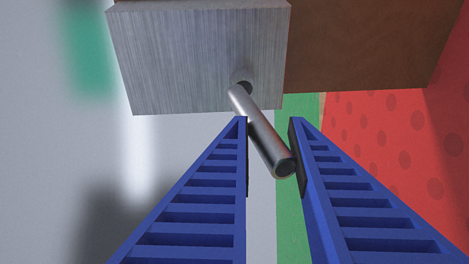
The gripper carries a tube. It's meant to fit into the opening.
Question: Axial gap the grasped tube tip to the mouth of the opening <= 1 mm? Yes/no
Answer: no
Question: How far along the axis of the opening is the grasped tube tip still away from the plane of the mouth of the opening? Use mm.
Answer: 10 mm
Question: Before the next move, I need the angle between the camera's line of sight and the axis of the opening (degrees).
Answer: 27°
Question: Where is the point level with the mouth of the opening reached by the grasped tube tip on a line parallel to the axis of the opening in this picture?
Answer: (233, 82)
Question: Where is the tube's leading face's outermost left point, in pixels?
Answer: (225, 96)
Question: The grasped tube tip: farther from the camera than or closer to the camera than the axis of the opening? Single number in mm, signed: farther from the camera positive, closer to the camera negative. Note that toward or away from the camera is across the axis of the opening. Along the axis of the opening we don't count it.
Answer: -4
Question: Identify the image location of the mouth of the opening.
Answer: (243, 89)
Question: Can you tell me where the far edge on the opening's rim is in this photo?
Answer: (244, 97)
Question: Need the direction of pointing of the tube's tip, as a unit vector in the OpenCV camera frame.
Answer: [-0.29, -0.55, 0.79]
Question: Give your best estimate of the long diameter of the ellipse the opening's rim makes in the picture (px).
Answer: 19 px
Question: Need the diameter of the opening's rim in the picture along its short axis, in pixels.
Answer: 17 px
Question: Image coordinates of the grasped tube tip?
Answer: (235, 93)
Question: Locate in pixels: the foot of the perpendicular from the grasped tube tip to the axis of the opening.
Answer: (245, 100)
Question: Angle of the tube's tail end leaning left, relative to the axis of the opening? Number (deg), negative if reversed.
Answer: -14
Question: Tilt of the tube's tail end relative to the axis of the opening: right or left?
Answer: right
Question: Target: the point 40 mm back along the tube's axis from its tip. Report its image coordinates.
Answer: (275, 153)
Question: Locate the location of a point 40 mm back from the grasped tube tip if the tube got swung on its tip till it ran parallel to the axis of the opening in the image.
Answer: (242, 158)
